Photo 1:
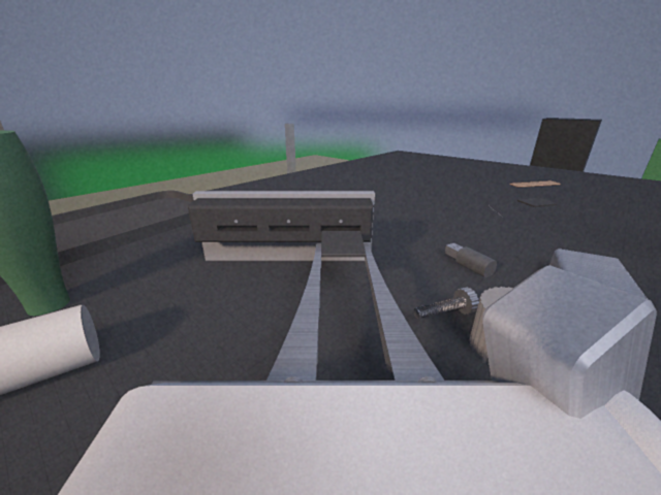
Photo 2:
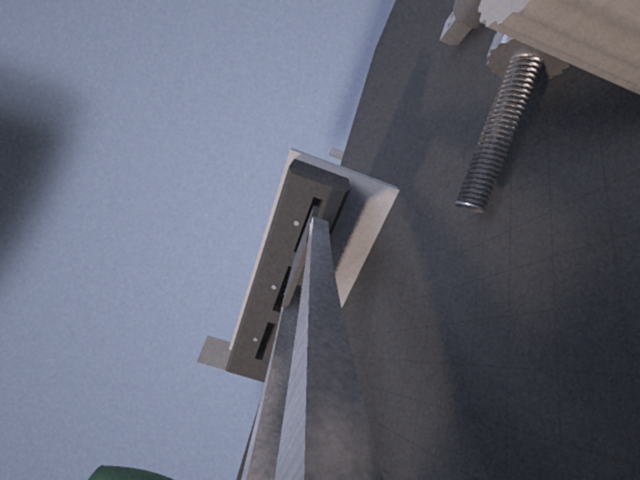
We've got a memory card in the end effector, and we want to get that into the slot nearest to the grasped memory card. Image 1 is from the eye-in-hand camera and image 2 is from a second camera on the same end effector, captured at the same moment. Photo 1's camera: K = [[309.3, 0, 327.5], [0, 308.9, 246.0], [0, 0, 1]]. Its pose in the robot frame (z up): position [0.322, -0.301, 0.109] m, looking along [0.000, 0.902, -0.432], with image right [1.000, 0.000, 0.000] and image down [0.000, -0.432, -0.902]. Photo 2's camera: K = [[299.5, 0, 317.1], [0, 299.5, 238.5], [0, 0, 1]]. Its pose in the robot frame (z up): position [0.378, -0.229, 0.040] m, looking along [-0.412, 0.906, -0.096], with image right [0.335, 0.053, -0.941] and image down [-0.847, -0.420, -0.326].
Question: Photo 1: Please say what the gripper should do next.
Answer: It's lined up and straight, so guide it straight in.
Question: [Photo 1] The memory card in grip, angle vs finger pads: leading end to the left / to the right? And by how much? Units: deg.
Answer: 0 degrees
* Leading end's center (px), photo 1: (341, 232)
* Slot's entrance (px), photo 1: (340, 228)
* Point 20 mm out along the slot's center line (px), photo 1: (342, 241)
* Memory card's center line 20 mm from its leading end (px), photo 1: (342, 246)
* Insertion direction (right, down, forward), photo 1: [0.00, -0.43, 0.90]
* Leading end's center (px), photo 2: (306, 233)
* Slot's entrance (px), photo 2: (307, 227)
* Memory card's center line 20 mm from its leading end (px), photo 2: (300, 258)
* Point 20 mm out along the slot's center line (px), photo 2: (302, 248)
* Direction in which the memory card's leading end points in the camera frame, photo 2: [0.06, -0.42, 0.91]
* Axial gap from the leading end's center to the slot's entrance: 6.8 mm
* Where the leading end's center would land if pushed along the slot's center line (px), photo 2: (307, 226)
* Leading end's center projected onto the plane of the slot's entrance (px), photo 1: (340, 228)
